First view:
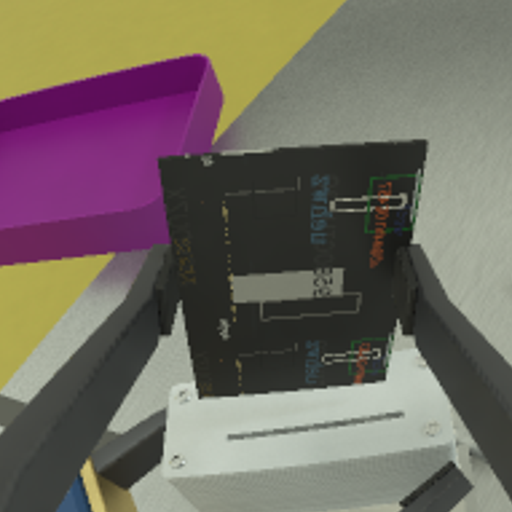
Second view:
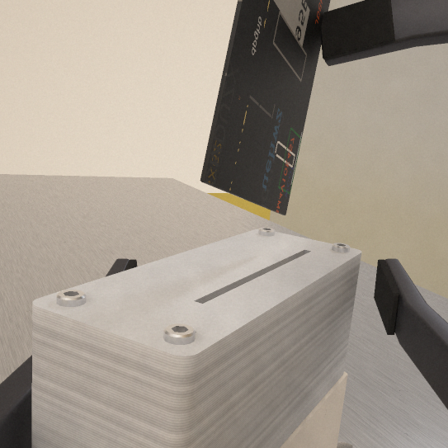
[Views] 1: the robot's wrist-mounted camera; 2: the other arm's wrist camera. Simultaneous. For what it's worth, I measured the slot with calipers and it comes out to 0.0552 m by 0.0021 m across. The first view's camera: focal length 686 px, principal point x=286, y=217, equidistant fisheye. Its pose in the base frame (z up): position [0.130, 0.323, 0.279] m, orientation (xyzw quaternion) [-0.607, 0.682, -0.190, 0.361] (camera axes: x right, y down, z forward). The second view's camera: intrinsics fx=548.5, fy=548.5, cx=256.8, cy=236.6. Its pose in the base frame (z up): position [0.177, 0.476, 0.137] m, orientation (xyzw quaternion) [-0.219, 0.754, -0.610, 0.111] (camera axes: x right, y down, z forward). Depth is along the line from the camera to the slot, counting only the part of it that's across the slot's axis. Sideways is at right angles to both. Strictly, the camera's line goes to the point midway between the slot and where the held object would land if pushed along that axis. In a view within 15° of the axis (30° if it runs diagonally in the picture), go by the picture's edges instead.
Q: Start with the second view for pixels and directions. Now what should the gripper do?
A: Swing the held card's back end 6° left and 14° towards the camera, pivoting on its tip. Roll it 6° clockwise, as seen from its back end. Shift the held card 4 mm right. Then push it straight in.
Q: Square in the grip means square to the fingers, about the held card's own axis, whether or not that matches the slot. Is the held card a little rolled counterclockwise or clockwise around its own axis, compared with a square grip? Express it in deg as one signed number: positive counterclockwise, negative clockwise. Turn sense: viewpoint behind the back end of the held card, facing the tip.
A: 6
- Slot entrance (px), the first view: x=313, y=427
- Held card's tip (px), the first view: x=292, y=390
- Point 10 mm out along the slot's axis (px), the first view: x=305, y=411
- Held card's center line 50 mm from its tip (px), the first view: x=293, y=272
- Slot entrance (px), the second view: x=263, y=271
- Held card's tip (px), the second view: x=251, y=202
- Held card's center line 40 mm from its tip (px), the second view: x=286, y=32
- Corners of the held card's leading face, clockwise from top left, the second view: x=203, y=182, x=207, y=183, x=284, y=215, x=281, y=214
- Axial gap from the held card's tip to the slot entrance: 16 mm
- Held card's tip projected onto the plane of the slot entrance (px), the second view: x=244, y=269
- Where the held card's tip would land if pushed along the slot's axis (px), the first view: x=306, y=417
